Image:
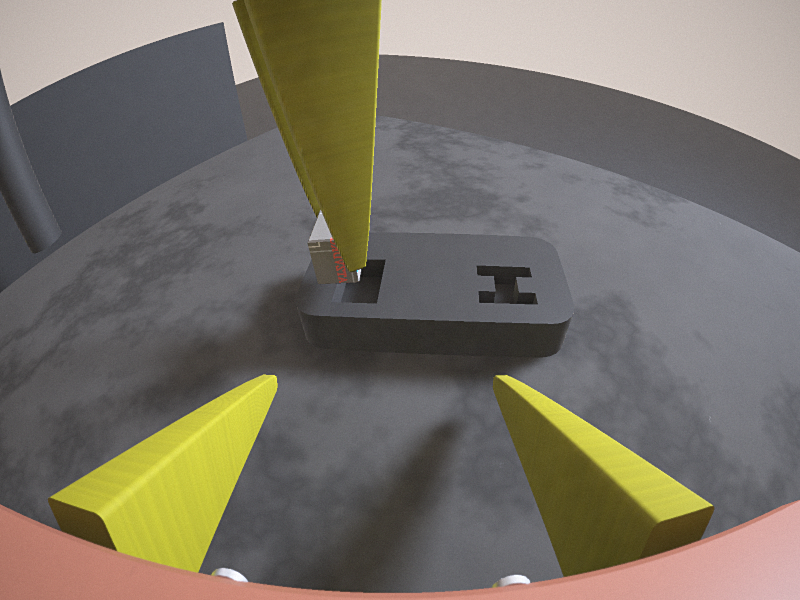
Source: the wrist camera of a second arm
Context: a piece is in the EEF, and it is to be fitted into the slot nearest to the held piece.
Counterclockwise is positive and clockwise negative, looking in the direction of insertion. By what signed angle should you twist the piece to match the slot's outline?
-4°

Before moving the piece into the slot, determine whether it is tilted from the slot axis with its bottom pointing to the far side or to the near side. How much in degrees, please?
2 deg to the near side

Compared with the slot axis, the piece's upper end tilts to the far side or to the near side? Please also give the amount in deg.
2 deg to the far side

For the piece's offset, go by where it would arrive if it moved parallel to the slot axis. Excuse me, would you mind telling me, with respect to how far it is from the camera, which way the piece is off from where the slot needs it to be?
Too near the camera

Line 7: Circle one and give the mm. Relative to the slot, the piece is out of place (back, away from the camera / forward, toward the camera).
Forward, toward the camera, 3.7 mm

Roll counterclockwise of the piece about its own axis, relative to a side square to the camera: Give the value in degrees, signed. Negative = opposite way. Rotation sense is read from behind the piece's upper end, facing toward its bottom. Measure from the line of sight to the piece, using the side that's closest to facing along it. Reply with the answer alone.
-15

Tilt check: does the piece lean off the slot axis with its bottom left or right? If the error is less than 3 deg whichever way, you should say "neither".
neither

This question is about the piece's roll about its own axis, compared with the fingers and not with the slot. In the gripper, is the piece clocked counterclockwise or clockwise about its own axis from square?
clockwise

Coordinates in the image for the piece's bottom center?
[343, 263]

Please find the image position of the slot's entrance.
[359, 279]

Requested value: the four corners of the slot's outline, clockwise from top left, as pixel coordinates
[345, 259], [385, 259], [376, 303], [331, 302]

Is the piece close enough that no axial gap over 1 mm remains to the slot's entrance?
no

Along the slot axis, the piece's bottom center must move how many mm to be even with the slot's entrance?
12.9 mm

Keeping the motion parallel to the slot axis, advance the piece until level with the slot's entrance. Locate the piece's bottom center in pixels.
[347, 287]
